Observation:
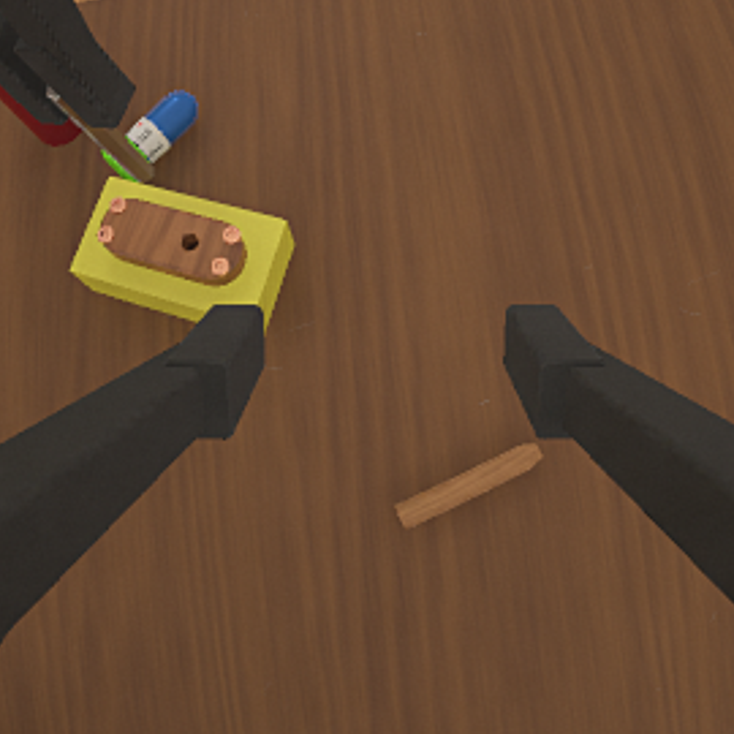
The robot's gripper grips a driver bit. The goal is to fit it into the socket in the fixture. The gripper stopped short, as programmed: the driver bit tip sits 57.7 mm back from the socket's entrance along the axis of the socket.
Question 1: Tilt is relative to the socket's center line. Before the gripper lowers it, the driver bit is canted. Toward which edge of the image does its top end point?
Left
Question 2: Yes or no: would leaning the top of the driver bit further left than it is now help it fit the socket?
no
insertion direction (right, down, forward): [0.01, 0.35, 0.94]
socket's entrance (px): [189, 242]
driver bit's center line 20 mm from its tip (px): [118, 148]
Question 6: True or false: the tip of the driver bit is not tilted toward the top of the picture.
False
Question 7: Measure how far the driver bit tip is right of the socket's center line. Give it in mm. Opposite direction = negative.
0.0
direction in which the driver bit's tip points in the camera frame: [0.09, 0.27, 0.96]
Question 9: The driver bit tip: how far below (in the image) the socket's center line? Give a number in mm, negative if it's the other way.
0.0
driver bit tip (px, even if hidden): [144, 173]
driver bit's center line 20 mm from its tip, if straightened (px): [124, 142]
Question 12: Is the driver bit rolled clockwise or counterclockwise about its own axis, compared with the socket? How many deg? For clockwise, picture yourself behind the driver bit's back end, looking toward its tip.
Hard to tell from this view: probably between 11.0° counterclockwise and 48.0° counterclockwise. I'd look again from closer, or from another side.
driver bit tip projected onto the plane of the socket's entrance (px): [189, 242]
